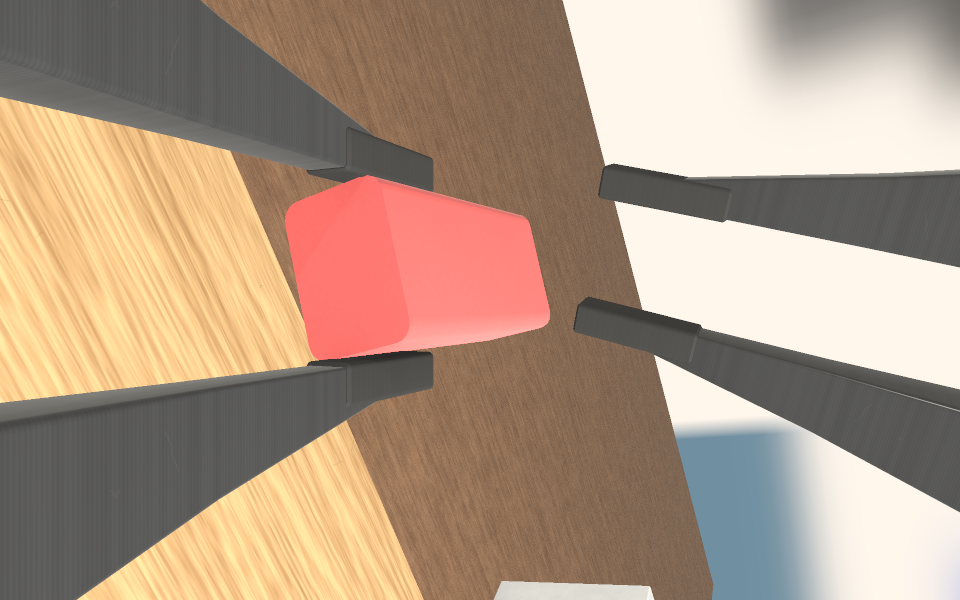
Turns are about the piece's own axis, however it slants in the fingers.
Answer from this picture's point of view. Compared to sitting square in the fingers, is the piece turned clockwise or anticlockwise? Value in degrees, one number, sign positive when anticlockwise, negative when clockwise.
+14
